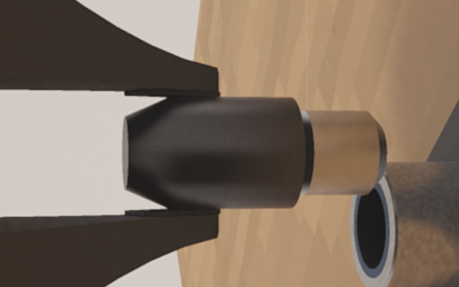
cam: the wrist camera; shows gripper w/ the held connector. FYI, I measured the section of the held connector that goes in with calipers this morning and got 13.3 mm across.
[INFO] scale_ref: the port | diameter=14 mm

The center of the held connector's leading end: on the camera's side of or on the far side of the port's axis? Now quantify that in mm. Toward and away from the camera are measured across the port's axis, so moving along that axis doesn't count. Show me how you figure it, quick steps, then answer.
Leading end at (376, 152), port at (370, 227)
Gap along the axis ≈ 2.2 mm
Pushed straight in, it lands at (389, 152)
Its miss has a component of 19.8 px towards the camera
Scale that way ≈ 2.24 px/mm
Offset = 19.8 / 2.24 = 8.8 mm
So: Camera's side, 8.8 mm
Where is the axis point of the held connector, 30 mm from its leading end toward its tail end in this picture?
(187, 153)
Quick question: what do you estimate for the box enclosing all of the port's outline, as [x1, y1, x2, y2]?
[356, 185, 386, 269]
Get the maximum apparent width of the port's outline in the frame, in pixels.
83 px
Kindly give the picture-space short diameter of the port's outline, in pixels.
29 px
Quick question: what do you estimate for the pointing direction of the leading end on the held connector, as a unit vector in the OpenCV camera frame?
[0.99, 0.00, 0.11]
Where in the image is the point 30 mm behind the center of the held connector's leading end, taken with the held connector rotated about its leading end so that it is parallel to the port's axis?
(187, 153)
